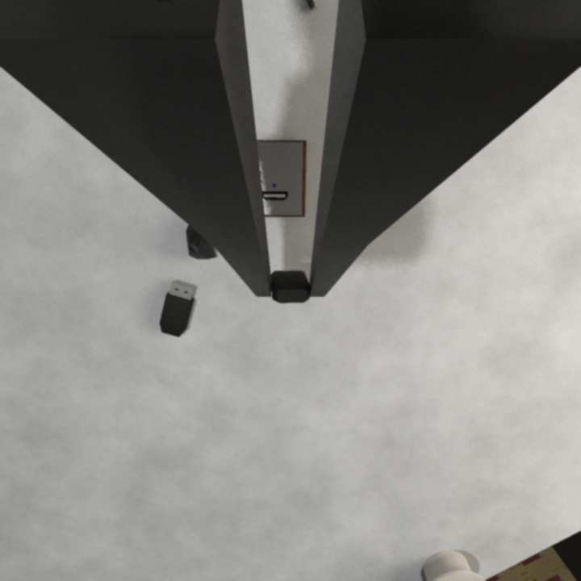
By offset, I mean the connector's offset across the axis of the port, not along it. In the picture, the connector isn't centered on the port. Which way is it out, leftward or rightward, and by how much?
Rightward, 6.5 mm
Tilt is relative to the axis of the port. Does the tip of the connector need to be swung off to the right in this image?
Yes.
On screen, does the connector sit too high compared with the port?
No
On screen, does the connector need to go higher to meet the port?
Yes
